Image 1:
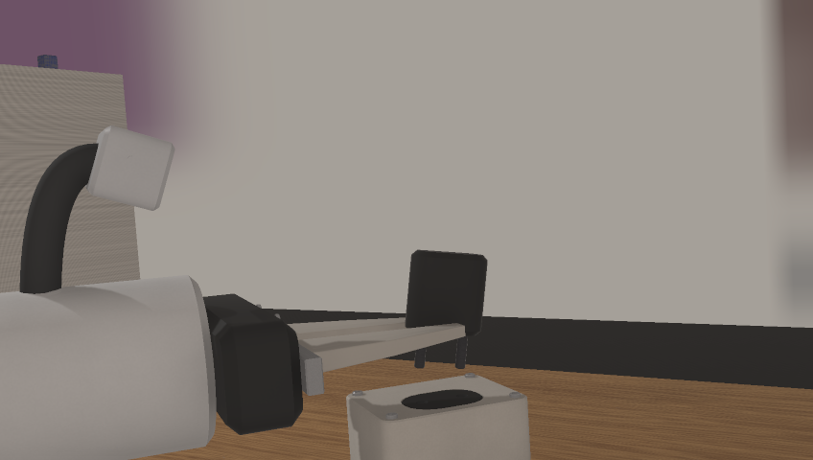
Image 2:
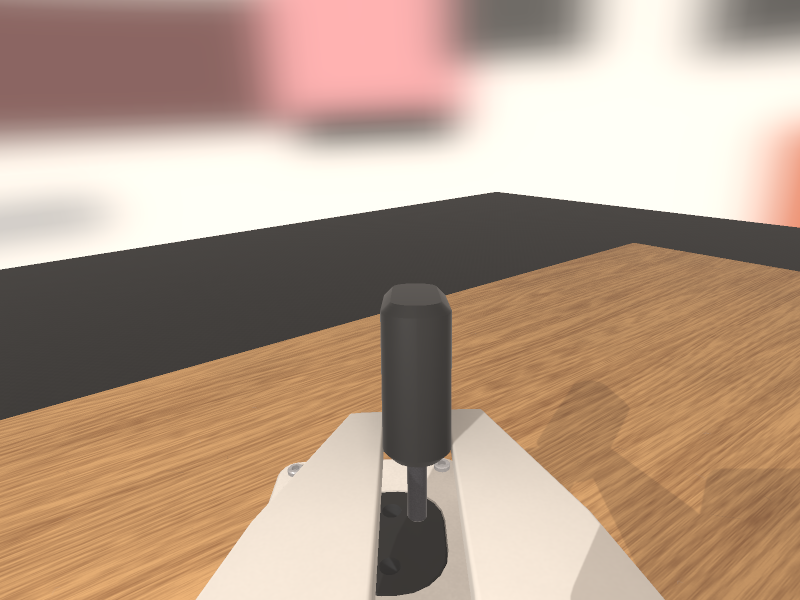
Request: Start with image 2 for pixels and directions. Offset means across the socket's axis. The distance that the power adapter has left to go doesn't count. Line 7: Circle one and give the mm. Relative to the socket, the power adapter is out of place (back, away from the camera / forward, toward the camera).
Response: Forward, toward the camera, 3.5 mm

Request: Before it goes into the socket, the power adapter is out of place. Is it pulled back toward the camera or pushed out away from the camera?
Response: Pulled back

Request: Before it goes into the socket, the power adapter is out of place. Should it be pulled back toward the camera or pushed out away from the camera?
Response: Pushed out

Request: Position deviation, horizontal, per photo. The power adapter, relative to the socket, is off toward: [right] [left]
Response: Right

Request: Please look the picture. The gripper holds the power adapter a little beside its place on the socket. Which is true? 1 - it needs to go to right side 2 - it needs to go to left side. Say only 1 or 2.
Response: 2

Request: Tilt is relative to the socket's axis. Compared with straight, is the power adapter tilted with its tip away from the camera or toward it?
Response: It's tilted with its tip toward the camera.

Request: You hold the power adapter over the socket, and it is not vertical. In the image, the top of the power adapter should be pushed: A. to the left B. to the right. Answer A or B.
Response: A
